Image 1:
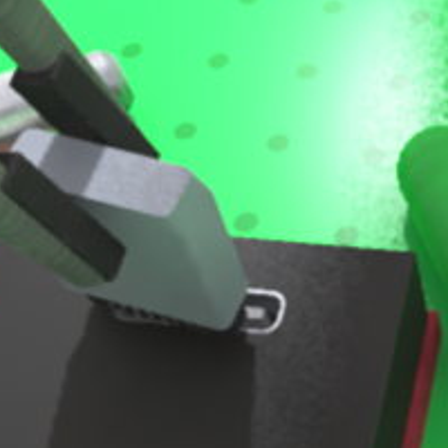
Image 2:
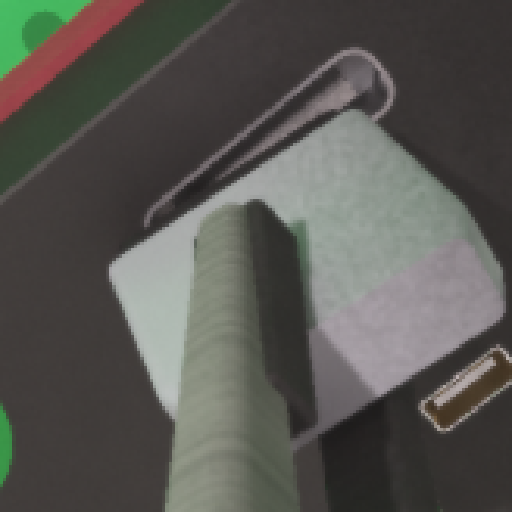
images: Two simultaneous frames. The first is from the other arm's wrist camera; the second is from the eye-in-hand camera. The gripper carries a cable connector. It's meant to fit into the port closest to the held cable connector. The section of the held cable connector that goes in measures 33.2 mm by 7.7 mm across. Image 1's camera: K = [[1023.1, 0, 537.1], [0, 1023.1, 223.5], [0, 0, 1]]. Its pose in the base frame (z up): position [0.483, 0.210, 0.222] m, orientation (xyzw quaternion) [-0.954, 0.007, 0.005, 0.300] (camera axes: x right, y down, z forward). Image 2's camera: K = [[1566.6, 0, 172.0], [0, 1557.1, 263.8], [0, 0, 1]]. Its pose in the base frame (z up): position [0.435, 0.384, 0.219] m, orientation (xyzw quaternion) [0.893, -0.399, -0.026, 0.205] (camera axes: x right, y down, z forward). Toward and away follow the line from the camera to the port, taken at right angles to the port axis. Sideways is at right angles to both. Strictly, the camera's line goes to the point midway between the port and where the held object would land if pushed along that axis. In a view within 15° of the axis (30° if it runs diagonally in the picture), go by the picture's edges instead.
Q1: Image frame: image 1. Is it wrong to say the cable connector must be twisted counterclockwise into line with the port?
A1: No
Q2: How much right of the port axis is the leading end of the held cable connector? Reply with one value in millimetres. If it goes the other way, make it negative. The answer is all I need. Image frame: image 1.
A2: -5.2
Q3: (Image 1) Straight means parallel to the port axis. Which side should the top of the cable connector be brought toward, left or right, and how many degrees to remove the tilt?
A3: Left, 1.6°
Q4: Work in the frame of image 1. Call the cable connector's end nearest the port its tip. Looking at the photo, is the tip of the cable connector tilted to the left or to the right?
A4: To the left.
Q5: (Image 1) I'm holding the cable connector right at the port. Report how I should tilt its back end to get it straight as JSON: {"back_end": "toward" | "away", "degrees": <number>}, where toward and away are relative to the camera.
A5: {"back_end": "away", "degrees": 3.9}
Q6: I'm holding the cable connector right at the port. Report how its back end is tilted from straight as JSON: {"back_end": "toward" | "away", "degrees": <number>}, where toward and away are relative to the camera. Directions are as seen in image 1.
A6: {"back_end": "toward", "degrees": 3.9}
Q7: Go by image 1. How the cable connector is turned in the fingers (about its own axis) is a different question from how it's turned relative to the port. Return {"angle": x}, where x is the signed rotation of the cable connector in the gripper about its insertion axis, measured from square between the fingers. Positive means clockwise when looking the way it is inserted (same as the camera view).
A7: {"angle": 8.8}
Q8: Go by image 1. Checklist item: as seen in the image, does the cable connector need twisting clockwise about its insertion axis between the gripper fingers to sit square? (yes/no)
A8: No
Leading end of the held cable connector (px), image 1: (167, 304)
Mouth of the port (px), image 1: (199, 305)
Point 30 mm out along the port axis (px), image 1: (152, 222)
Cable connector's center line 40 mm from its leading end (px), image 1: (107, 193)
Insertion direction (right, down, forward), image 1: [0.01, 0.57, 0.82]
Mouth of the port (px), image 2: (268, 159)
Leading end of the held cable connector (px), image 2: (238, 200)
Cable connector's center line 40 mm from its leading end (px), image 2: (330, 332)
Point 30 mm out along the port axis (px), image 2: (318, 252)
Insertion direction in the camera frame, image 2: [-0.12, -0.39, 0.91]
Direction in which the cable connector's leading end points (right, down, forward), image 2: [-0.19, -0.37, 0.91]
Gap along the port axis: 1.5 mm
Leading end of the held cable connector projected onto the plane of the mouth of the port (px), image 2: (236, 196)
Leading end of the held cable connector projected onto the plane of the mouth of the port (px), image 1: (169, 308)
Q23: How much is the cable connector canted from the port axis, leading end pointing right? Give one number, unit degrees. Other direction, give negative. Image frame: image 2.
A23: -4.1
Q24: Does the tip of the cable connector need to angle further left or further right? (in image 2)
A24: Further right
